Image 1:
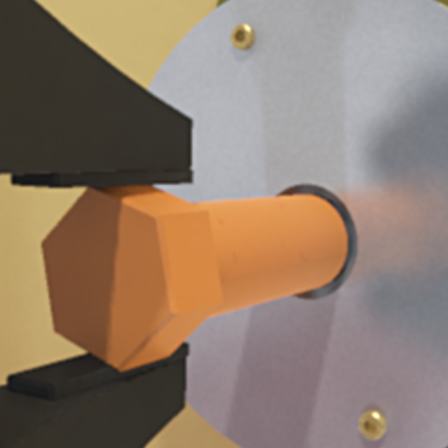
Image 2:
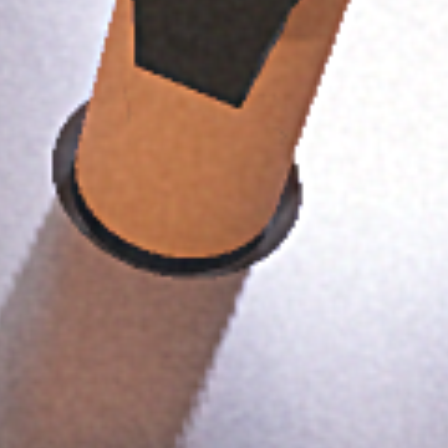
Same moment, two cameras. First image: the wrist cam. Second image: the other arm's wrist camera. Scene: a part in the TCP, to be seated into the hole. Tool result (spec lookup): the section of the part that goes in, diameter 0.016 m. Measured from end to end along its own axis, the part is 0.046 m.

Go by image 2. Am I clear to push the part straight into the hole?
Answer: Yes. It's lined up and straight, so guide it straight in.
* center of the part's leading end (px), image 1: (305, 241)
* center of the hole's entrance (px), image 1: (306, 241)
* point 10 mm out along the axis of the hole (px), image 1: (273, 247)
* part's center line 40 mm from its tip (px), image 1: (139, 270)
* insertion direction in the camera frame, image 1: [0.44, 0.00, 0.90]
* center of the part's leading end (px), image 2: (177, 174)
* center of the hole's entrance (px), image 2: (176, 176)
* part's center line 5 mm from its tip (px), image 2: (189, 135)
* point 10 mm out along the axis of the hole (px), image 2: (201, 95)
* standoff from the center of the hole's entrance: 0.2 mm
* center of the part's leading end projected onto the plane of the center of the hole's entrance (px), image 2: (176, 176)
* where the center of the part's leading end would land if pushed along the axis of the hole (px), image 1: (306, 241)
